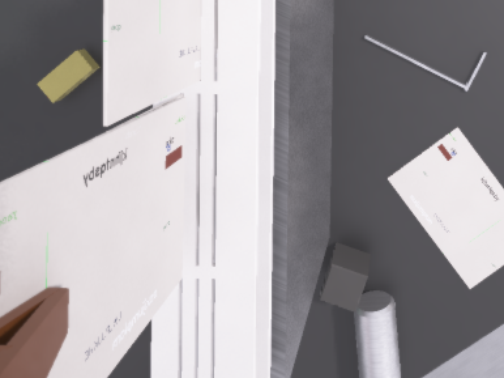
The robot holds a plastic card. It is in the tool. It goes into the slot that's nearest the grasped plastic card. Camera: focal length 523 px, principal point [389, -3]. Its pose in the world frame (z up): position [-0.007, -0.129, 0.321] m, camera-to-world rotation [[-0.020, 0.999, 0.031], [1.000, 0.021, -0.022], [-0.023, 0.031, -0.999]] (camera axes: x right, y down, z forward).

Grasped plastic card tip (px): [182, 187]
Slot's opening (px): [197, 180]
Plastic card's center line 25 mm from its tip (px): [142, 223]
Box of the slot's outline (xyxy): [195, 97, 200, 262]
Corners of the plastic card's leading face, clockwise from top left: [183, 101], [186, 101], [182, 273], [179, 273]
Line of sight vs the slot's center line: 29 degrees
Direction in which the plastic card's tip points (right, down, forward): [0.01, 0.00, 1.00]
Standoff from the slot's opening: 7.5 mm
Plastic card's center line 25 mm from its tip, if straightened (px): [141, 226]
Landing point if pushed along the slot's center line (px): [192, 177]
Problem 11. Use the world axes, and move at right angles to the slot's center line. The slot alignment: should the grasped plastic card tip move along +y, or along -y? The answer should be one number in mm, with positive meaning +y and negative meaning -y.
1.6
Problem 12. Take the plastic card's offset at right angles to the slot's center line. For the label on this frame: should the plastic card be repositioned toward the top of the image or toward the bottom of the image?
Bottom
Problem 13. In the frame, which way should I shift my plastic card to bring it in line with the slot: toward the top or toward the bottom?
bottom
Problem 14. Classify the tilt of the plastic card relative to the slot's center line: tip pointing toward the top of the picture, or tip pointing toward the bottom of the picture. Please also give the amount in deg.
Down, 2 degrees
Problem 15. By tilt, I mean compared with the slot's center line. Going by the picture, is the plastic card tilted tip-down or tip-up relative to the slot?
tip-down
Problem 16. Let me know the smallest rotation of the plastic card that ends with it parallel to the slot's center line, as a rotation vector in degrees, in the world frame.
[1, 2, 0]
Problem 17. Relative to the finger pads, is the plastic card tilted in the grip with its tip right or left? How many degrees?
Left, 1 degree
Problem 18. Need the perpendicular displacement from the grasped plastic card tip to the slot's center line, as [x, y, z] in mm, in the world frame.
[0.8, 1.6, 0.0]
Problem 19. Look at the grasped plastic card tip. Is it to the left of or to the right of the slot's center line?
Left
